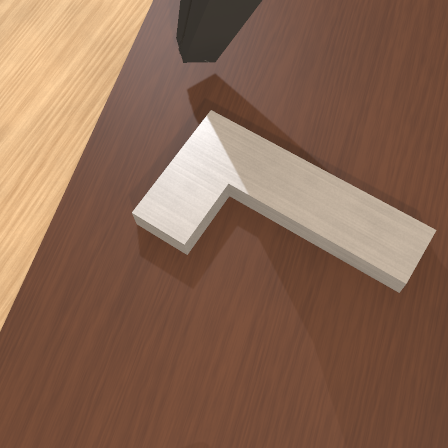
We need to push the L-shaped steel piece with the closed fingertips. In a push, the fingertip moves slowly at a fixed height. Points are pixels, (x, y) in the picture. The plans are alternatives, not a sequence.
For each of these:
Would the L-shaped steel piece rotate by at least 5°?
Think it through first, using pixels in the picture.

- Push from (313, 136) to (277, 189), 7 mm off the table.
Center of mass: (273, 198)
Looking along the push, its line passes 1 mm right of the center of mass.
That leaves almost no lever to turn it.
Answer: No.

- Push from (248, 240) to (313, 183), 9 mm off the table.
Center of mass: (273, 198)
Looking along the push, its line passes 8 mm right of the center of mass.
Pushing on the right turns it counterclockwise.
Answer: Yes.
